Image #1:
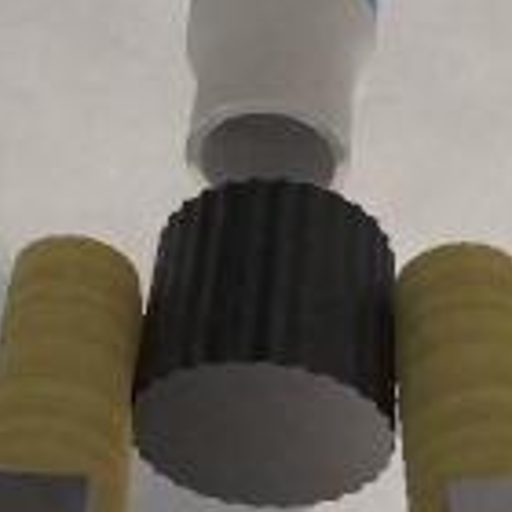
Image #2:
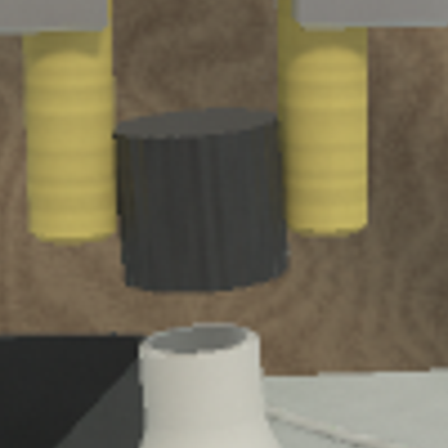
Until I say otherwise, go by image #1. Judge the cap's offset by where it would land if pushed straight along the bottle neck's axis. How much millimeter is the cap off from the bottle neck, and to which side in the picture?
2.1 mm to the right
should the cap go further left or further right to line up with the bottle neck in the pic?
further left
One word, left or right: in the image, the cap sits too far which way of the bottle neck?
right
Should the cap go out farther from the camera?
No
